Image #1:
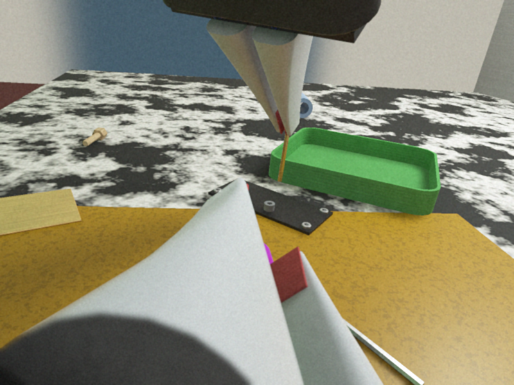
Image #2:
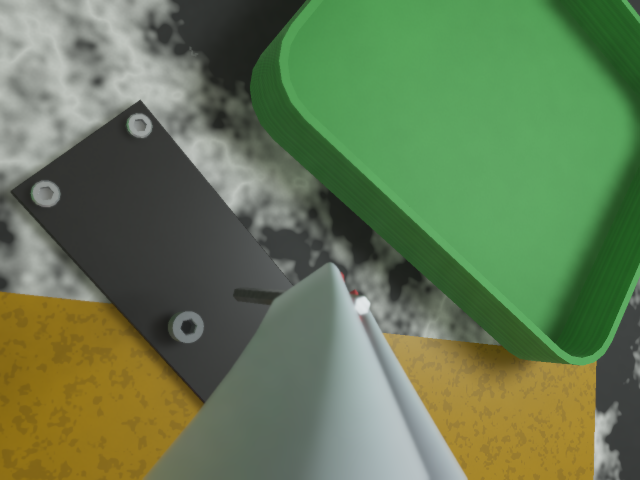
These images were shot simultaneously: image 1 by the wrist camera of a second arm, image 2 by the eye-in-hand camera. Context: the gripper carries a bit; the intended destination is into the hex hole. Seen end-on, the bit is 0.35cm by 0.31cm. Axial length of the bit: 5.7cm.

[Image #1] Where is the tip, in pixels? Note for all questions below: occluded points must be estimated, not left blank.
(279,181)
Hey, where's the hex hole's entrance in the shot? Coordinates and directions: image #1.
(269,203)
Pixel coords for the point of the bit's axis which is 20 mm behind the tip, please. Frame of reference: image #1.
(283,157)
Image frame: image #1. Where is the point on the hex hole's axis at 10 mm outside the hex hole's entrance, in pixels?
(271,191)
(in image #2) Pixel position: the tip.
(239,294)
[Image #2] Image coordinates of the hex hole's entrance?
(188,327)
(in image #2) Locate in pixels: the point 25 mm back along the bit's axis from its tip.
(281,298)
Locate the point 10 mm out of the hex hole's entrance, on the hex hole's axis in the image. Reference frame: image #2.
(199,328)
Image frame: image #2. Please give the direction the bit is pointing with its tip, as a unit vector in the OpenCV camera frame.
[-0.47, 0.04, 0.88]
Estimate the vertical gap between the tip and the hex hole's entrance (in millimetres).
14.7
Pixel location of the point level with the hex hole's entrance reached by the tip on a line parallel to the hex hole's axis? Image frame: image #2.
(220,295)
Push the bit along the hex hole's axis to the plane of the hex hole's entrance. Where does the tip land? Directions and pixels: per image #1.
(277,198)
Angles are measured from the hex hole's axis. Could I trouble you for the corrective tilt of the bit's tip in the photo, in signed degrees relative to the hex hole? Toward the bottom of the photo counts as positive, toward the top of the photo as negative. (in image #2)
+3°
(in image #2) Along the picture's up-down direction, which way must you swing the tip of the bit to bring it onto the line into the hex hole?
Downward
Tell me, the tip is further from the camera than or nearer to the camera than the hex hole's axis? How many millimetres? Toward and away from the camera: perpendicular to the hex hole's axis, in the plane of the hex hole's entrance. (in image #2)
8.5 mm further
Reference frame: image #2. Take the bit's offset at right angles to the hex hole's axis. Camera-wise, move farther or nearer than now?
Nearer
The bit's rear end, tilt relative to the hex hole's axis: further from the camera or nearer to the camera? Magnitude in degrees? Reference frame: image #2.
1° further
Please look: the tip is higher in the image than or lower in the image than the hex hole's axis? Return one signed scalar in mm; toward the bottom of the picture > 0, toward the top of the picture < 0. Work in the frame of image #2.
-8.3
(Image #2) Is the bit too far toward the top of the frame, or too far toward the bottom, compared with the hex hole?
Too far toward the top
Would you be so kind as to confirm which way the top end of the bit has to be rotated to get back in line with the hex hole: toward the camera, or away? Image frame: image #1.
Away
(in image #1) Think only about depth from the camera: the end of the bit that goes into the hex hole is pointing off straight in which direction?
Away from the camera
